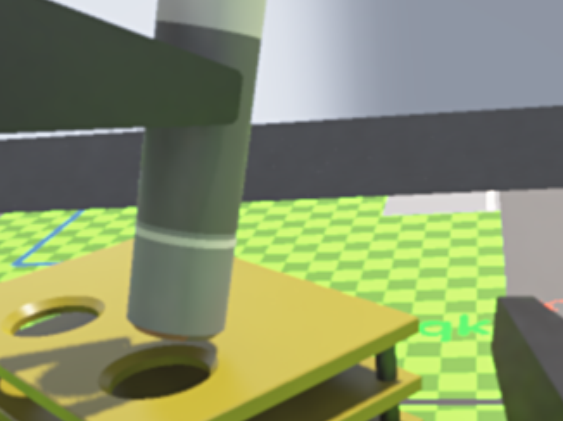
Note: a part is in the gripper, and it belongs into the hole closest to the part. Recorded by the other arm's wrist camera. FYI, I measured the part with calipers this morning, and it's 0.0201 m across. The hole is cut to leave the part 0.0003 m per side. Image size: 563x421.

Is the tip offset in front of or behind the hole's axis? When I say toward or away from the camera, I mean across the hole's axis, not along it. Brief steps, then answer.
Tip at (175, 330), hole at (158, 370)
Gap along the axis ≈ 5.7 mm
Pushed straight in, it lands at (179, 354)
Its miss has a component of 11.7 px away from the viewer
Scale that way ≈ 2.06 px/mm
Offset = 11.7 / 2.06 = 5.7 mm
So: Behind

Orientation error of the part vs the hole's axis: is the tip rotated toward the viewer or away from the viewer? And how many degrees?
Toward, 7°

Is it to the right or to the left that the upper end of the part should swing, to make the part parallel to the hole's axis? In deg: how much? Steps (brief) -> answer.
Tip at (175, 330)
50 mm back along its center line: (203, 78)
If it were straight, that would be at (129, 79)
The difference has a component of 74.9 px to the right
At about 5.41 px/mm, that's 74.9 / 5.41 = 13.8 mm
Its upper end leans asin(13.8 / 50) = 16° that way, so its tip points to the left
So: Left, 16°
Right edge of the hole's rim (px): (209, 361)
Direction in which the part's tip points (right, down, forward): [-0.15, 0.95, 0.27]
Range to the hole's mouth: 18.7 cm
